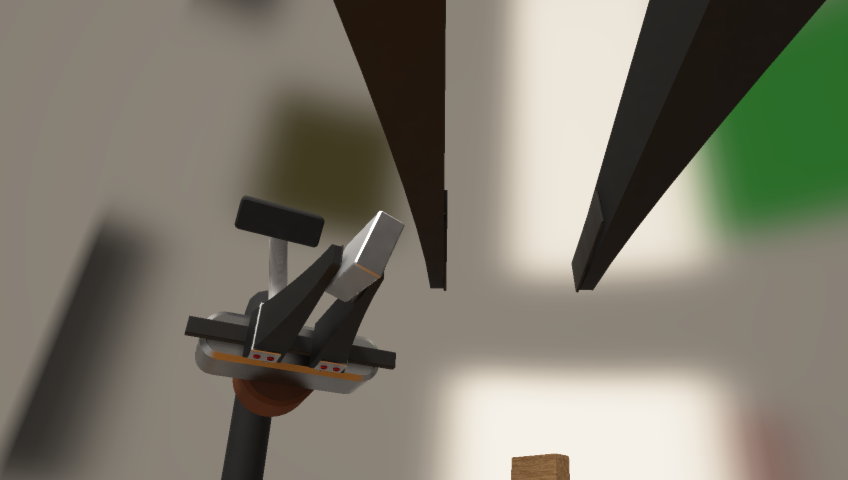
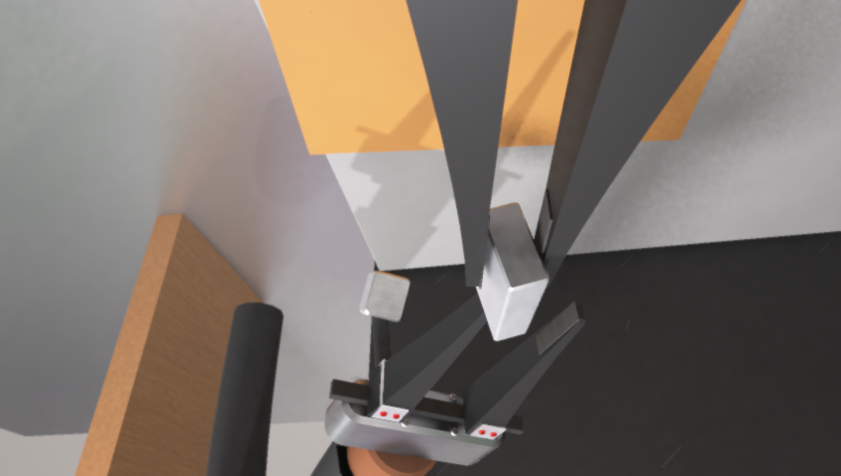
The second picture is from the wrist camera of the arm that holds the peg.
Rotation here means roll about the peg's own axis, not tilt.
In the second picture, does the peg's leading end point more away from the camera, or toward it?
away
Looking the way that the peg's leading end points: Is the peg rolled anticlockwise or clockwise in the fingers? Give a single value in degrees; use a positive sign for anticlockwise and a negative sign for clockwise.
+16.4
